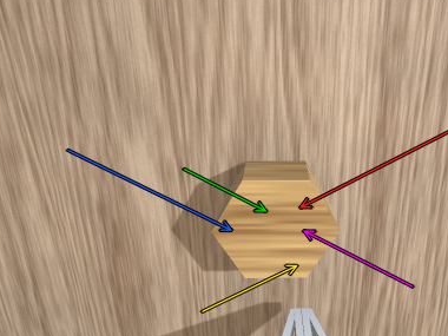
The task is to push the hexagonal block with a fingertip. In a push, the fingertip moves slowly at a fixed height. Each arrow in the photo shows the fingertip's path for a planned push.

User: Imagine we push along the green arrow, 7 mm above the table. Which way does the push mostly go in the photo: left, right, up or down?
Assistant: right

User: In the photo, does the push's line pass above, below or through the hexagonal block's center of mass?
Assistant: Through it

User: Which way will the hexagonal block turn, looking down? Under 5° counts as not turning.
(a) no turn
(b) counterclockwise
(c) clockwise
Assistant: a
